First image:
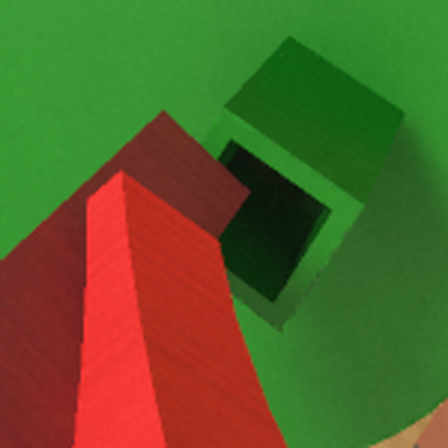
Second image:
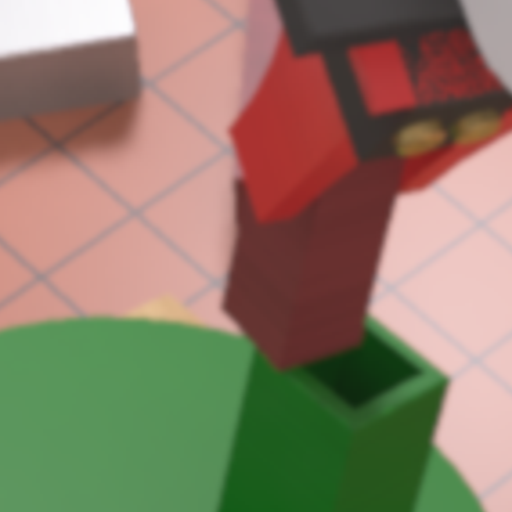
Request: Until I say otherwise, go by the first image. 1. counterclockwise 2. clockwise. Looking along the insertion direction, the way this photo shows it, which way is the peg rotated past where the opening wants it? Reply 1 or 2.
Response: 2

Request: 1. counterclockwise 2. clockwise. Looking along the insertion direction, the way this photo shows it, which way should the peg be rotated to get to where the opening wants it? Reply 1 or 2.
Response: 1

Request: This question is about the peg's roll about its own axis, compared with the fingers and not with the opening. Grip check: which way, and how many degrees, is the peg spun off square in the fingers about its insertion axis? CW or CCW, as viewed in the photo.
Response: CCW 7°

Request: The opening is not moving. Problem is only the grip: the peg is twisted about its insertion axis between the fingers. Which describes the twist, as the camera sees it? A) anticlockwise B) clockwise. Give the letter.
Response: A

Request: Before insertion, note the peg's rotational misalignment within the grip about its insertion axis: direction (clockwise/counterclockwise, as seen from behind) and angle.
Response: Counterclockwise, 7°

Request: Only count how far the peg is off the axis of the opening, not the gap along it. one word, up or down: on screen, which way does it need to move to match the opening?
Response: down

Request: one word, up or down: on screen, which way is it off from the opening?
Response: up

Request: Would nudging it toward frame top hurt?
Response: Yes

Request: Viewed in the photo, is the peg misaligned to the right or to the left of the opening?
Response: Left

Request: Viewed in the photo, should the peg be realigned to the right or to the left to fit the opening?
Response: Right

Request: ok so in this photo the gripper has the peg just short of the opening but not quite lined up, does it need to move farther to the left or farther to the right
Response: farther to the right
